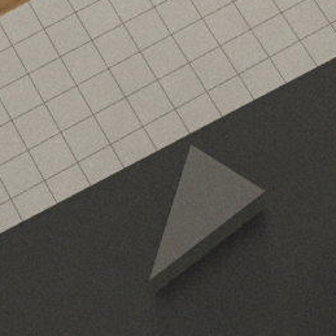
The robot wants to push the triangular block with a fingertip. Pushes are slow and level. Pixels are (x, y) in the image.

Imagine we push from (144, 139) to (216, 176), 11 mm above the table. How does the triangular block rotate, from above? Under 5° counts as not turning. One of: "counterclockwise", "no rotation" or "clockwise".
clockwise
